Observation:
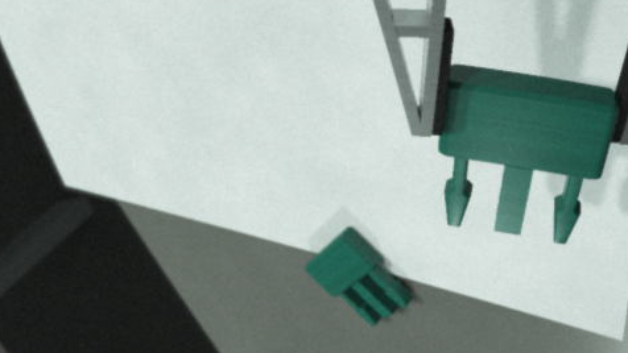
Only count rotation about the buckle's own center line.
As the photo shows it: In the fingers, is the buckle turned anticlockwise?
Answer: No
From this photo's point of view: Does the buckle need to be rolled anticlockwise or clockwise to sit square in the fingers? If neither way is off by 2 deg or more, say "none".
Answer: Anticlockwise
